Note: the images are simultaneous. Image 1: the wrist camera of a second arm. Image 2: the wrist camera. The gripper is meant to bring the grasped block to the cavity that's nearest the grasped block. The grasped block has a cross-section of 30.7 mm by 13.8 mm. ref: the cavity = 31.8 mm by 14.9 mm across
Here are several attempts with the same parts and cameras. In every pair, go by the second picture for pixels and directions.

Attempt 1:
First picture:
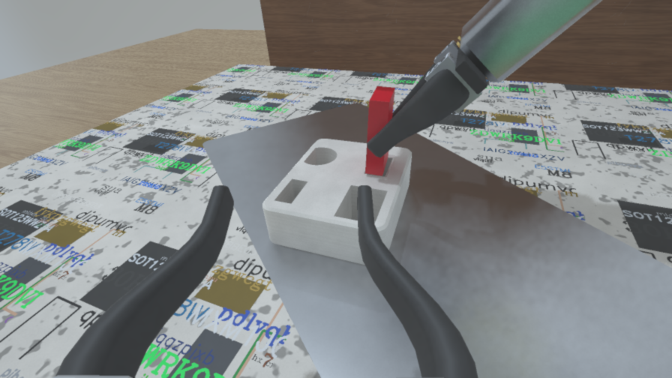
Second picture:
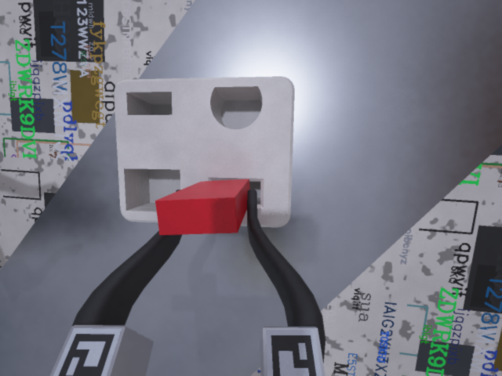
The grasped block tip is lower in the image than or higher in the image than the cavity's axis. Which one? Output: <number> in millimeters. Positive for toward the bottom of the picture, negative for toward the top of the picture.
-1.4
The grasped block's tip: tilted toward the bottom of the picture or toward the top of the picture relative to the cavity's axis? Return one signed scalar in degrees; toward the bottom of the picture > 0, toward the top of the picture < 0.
-3
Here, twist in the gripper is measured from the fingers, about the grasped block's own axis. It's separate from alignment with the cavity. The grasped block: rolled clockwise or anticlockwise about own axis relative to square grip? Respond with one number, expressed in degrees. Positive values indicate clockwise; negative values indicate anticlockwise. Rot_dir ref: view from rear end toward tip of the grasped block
-3

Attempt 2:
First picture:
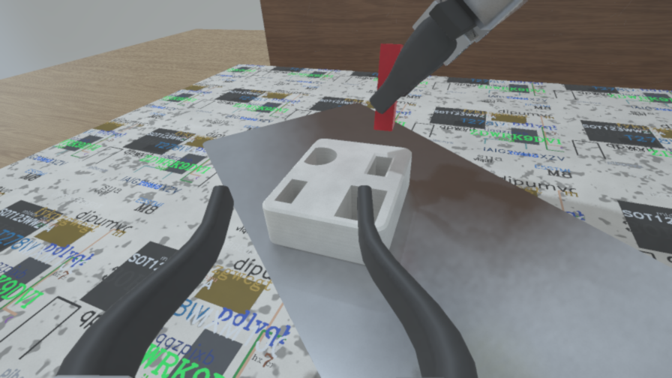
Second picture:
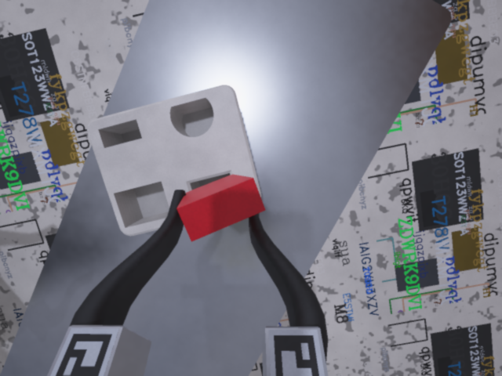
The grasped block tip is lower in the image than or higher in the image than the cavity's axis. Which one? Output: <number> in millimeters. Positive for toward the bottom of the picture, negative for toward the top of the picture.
-0.3
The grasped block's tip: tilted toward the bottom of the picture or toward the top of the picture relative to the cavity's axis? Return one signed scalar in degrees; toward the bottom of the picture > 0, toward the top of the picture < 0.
2
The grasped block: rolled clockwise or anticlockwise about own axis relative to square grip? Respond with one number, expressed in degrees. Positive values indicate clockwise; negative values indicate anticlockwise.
-21

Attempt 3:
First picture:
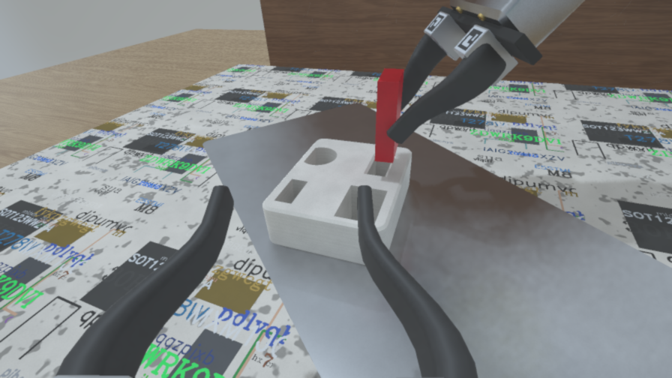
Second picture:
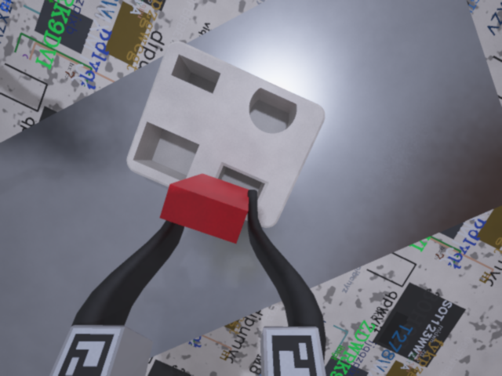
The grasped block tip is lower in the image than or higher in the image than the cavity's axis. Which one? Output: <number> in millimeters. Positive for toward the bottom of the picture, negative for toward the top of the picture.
2.9
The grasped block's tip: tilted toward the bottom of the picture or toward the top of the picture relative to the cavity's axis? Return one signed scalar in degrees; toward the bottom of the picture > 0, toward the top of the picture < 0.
-1
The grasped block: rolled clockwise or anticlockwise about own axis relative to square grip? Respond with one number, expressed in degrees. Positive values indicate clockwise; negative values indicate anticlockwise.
20
